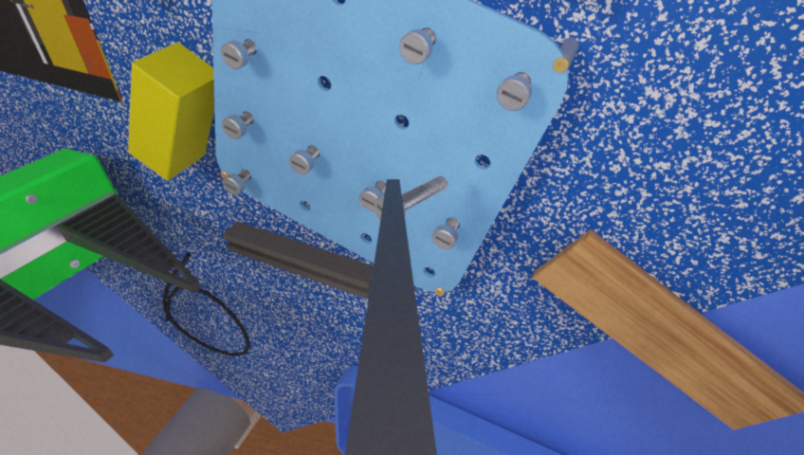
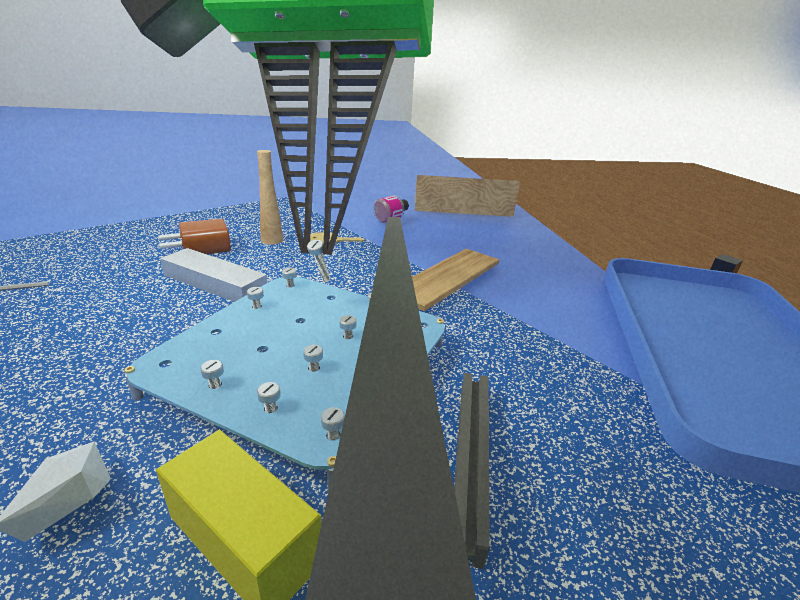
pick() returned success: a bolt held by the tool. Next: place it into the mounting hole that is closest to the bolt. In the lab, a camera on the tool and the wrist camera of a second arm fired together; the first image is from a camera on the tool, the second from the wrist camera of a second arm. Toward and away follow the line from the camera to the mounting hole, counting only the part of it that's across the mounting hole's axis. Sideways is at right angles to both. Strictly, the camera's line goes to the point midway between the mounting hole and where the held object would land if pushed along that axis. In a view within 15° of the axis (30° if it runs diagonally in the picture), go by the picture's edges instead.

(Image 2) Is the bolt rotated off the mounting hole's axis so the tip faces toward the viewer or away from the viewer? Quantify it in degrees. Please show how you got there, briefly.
Tip at x=326, y=279
20 mm back along its center line: x=318, y=254
If it were straight, that would be at x=325, y=249
The difference has a component of 3.6 px toward the viewer
At about 0.68 px/mm, that's 3.6 / 0.68 = 5.3 mm
Its back end leans asin(5.3 / 20) = 15° that way, so its tip points away from the viewer
=> away, 15°

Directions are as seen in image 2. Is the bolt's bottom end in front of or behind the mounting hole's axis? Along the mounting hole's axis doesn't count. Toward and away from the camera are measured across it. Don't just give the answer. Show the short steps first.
Image 2: tip at x=326, y=279, mounting hole at x=331, y=297
Image 1: tip at x=442, y=182, mounting hole at x=482, y=162
Let g be the gap along the axis, d the offset away from image 2's camera, and s the offset to the right in image 2
s ≈ -2.5 mm
In image 2 it looks 11.1 mm out along the axis: 0.87 g + 0.49 d = 11.1
In image 1 it looks 12.3 mm out along the axis: 0.57 g - 0.51 d + 0.65 s = 12.3
Solving: g = 17.3 mm, d = -8.0 mm
=> in front

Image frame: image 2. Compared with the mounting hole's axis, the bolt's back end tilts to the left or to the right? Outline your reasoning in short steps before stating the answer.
Tip at x=326, y=279
20 mm back along its center line: x=318, y=254
If it were straight, that would be at x=325, y=249
The difference has a component of 7.4 px to the left
At about 1.74 px/mm, that's 7.4 / 1.74 = 4.3 mm
Its back end leans asin(4.3 / 20) = 12° that way, so its tip points to the right
=> left
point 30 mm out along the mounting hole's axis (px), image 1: x=454, y=209
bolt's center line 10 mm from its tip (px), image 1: x=423, y=192
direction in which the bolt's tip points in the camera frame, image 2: [0.12, 0.68, 0.72]
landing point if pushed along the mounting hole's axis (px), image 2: x=327, y=304
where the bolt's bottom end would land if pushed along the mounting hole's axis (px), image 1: x=459, y=157

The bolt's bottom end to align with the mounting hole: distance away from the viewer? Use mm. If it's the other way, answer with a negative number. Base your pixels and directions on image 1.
-3.4
